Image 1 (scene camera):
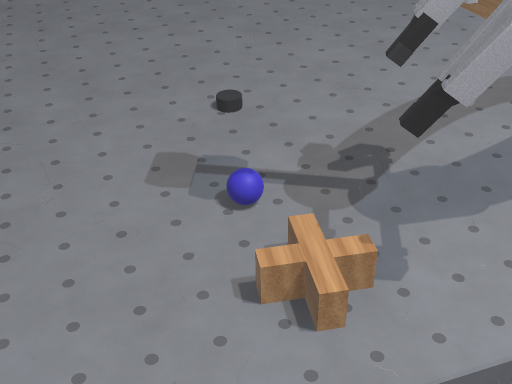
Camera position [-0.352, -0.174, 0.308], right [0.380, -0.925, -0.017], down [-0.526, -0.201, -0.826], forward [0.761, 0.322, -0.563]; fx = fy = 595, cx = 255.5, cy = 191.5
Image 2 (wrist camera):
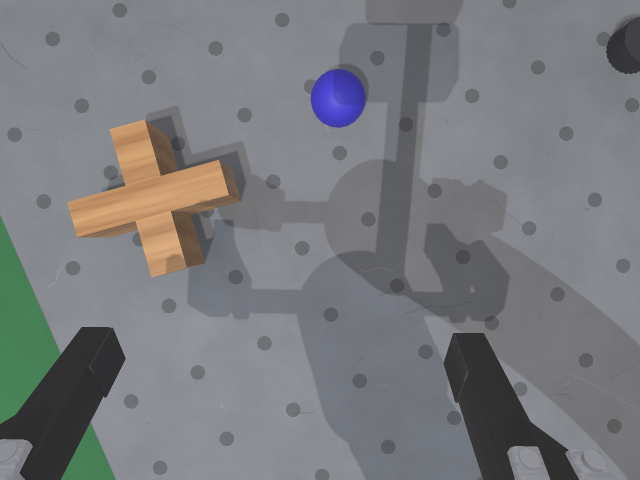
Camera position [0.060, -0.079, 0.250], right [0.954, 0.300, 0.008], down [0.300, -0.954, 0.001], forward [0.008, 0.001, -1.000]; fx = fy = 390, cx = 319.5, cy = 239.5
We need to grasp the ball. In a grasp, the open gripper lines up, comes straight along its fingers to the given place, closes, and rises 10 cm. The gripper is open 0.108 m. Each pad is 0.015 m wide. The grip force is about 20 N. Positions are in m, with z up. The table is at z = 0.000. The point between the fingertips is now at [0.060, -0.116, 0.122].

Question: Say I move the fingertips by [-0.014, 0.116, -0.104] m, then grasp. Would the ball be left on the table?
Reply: No

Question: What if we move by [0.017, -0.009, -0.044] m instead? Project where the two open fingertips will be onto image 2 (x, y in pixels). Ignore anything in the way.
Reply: [201, 348] and [445, 352]

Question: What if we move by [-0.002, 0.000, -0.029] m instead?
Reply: [150, 322] and [418, 326]

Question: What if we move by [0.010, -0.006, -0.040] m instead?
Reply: [184, 339] and [434, 343]

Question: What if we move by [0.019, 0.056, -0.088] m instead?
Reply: [263, 214] and [457, 217]

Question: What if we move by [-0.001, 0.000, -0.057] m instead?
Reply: [178, 310] and [406, 314]

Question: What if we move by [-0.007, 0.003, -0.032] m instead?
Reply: [145, 310] and [408, 314]

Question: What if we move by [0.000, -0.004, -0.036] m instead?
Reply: [160, 329] and [416, 333]
